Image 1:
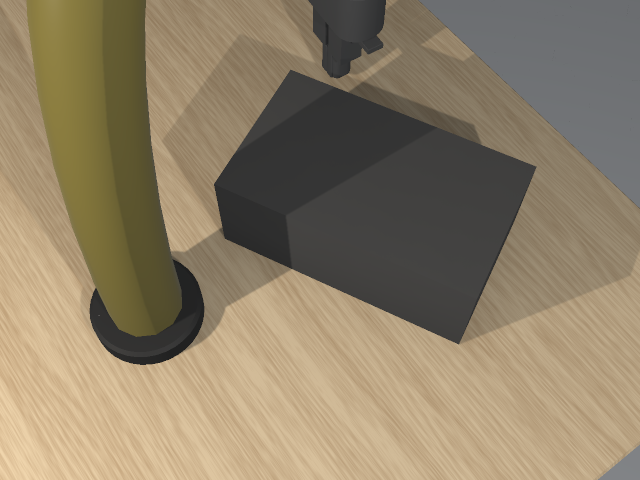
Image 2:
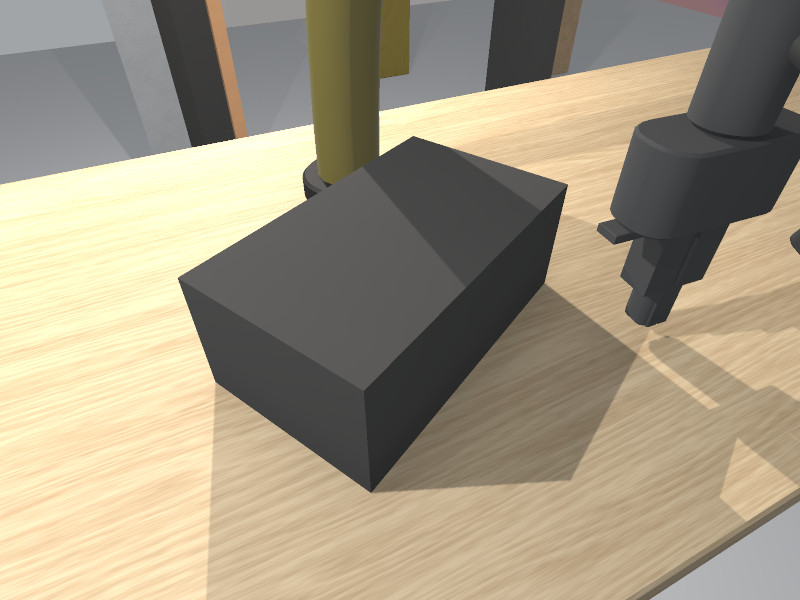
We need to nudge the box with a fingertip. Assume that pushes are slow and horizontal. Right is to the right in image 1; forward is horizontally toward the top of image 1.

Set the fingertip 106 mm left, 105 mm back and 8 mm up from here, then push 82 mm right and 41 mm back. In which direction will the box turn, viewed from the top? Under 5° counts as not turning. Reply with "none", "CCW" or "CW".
none
